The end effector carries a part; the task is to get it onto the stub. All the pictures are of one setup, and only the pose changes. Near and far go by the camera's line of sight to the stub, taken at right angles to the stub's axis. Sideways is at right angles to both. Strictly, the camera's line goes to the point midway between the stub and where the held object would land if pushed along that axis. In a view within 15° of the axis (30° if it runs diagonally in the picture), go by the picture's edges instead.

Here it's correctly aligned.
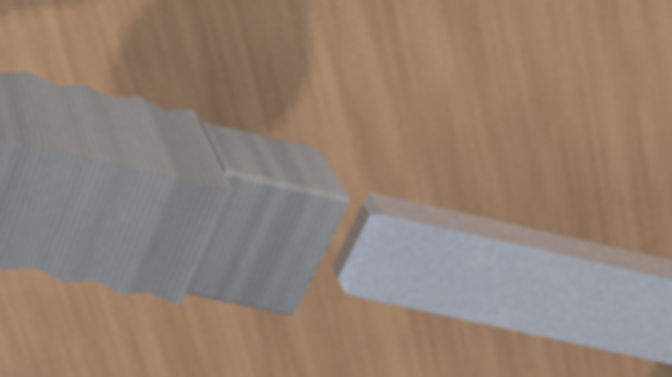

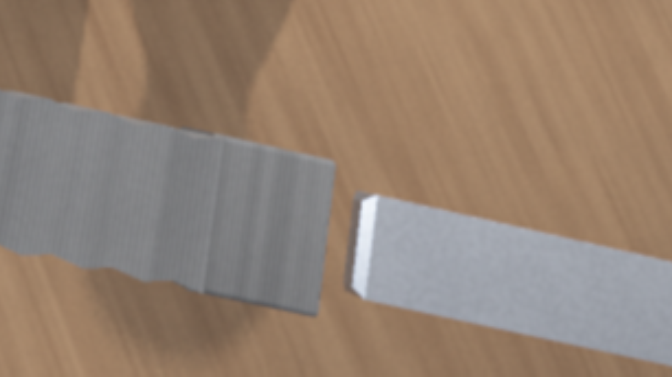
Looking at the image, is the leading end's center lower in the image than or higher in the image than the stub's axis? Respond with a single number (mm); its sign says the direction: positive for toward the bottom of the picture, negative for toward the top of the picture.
0.0

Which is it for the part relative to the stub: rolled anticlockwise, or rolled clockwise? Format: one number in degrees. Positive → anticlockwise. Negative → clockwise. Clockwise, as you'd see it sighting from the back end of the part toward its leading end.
0.8

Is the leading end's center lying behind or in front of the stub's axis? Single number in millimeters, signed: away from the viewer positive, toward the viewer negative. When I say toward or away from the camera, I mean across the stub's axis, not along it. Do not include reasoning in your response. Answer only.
0.0
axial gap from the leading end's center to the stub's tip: 6.0 mm

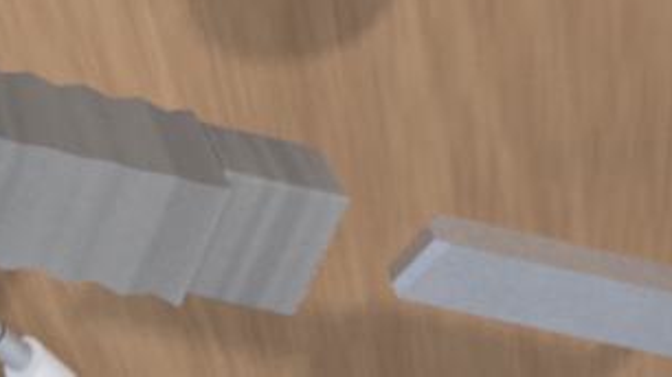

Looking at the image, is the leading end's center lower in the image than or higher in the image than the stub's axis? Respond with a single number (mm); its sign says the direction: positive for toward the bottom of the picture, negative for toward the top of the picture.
0.0

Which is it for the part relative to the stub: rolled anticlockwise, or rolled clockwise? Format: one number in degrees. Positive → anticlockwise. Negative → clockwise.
16.9

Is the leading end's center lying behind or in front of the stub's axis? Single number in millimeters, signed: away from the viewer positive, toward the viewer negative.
0.0
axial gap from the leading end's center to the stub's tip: 13.3 mm

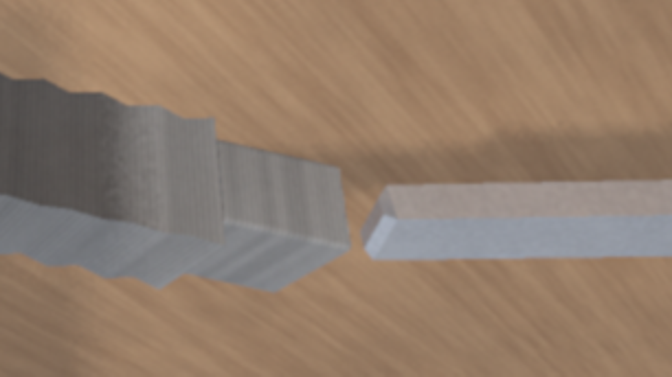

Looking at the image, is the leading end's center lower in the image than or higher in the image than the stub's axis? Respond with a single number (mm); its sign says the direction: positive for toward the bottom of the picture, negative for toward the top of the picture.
0.7

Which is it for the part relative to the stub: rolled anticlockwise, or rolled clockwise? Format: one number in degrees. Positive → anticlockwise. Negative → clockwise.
-3.6

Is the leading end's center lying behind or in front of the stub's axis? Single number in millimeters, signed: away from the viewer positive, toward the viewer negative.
-1.5
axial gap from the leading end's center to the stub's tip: 8.1 mm

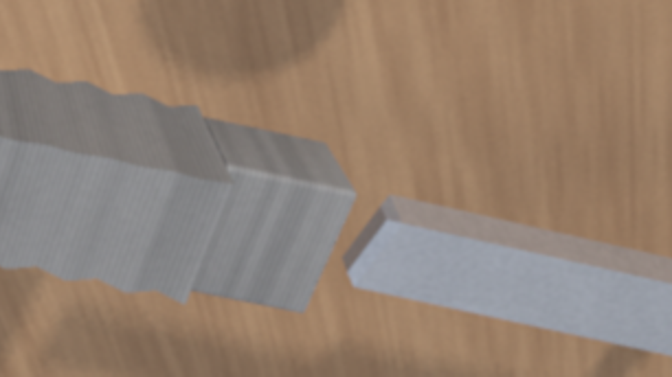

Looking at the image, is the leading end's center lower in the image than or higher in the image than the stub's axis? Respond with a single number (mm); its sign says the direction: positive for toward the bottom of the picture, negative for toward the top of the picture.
-0.2

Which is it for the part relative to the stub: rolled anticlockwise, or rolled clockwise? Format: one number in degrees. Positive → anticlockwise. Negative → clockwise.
11.8

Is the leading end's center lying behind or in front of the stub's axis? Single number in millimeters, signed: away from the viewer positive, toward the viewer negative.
0.1
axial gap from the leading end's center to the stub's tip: 6.1 mm

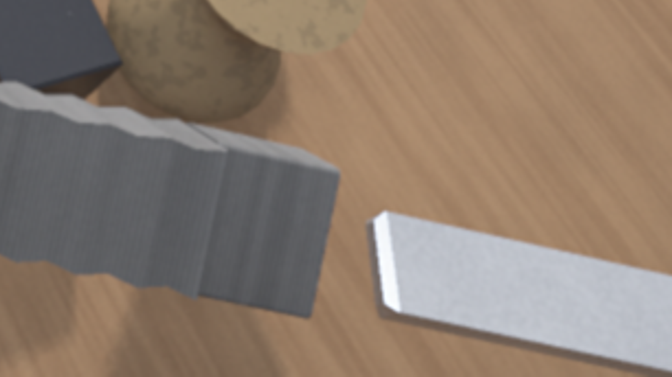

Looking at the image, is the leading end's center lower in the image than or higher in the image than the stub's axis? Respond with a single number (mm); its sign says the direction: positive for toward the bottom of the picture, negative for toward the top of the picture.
-1.8

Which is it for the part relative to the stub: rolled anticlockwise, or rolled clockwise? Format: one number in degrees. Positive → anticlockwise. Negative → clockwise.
-32.8

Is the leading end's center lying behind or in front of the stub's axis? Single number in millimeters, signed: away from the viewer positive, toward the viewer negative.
-4.3
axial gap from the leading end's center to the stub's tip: 11.7 mm
